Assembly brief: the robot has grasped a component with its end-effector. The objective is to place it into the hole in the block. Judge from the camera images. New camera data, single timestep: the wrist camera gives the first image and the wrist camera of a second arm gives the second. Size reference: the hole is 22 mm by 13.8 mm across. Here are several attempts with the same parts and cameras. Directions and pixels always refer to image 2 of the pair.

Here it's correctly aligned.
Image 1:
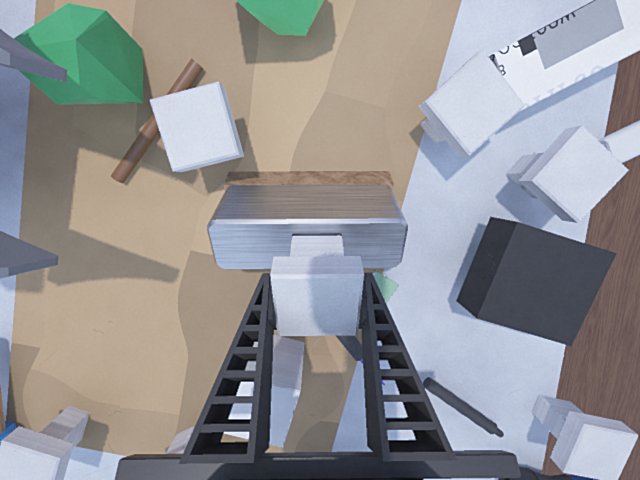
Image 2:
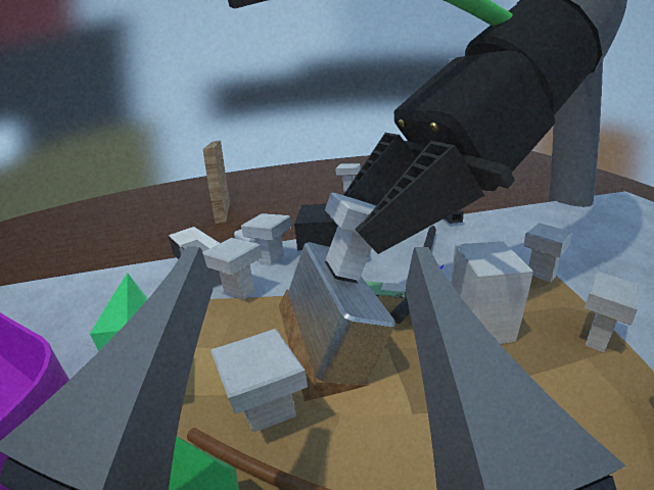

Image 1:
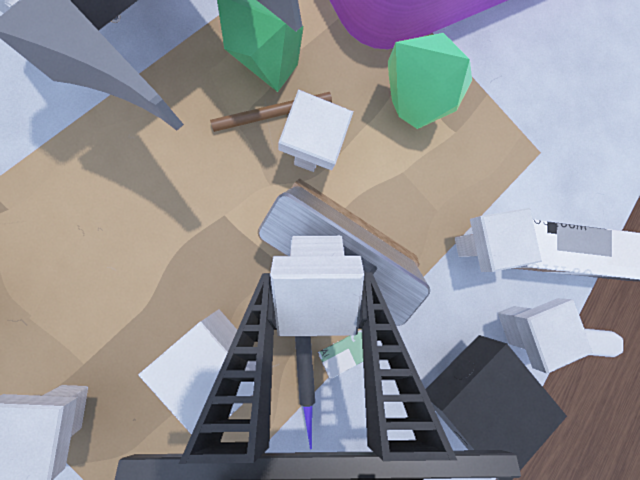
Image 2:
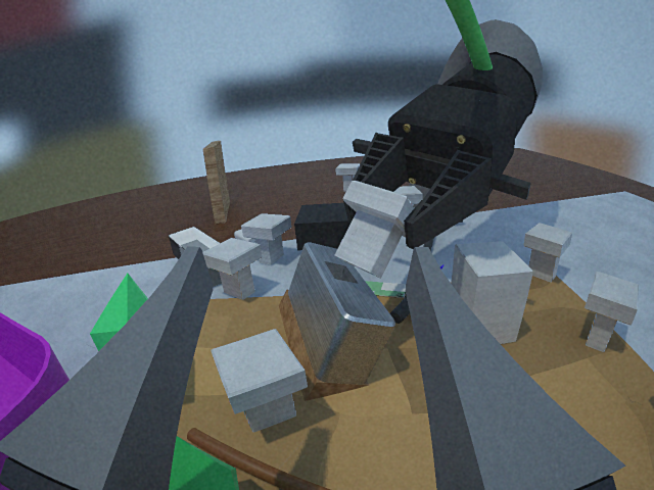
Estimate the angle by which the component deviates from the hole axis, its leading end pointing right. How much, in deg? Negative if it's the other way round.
-5

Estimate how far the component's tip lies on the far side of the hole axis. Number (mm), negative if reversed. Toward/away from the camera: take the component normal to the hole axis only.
-18

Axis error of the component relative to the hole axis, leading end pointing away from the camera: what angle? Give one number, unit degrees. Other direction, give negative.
-20

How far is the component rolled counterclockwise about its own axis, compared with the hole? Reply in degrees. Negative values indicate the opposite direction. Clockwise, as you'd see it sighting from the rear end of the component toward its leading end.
32

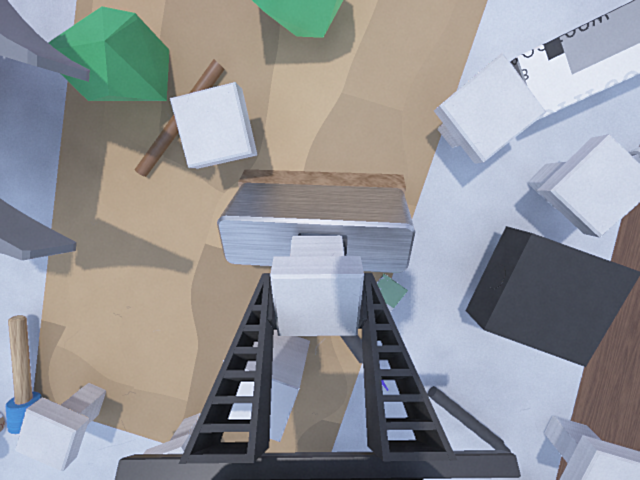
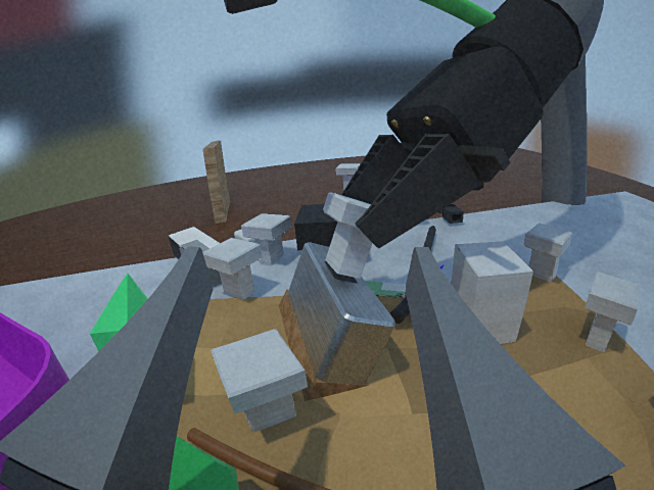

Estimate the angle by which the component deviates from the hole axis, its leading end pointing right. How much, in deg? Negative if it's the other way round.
2

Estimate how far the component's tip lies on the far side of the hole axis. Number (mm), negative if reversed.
-2

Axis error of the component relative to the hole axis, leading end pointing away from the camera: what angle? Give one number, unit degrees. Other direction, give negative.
-5

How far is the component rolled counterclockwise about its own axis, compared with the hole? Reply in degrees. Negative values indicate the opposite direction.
0

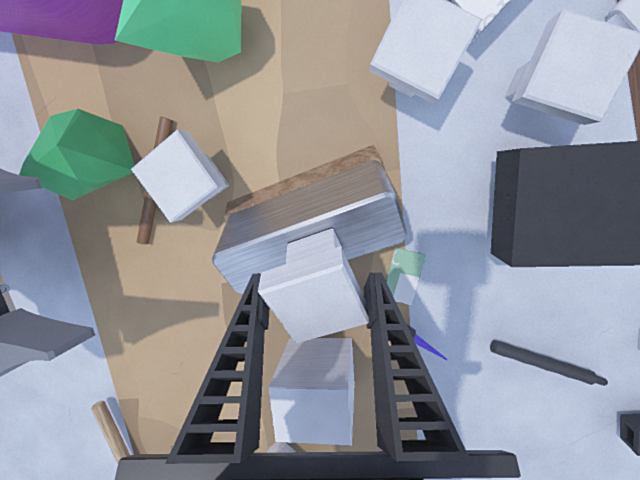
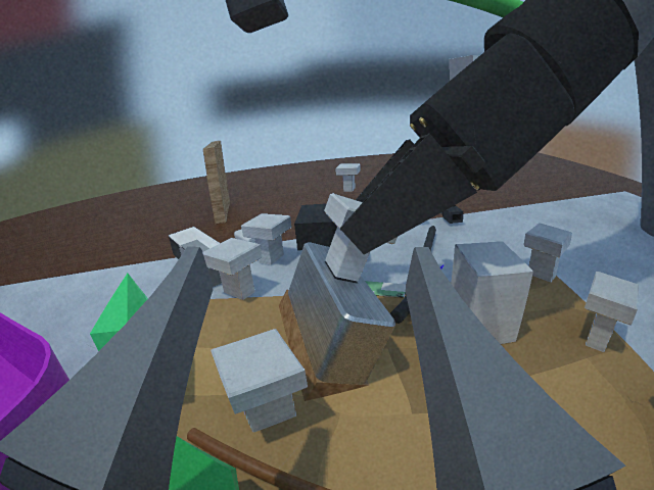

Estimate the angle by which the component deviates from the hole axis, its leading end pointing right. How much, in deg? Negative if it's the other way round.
0

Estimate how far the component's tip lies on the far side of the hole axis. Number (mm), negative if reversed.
0

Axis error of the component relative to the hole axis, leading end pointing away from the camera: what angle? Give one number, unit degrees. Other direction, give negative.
0

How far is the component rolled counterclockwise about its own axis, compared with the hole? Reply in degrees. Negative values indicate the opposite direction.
0
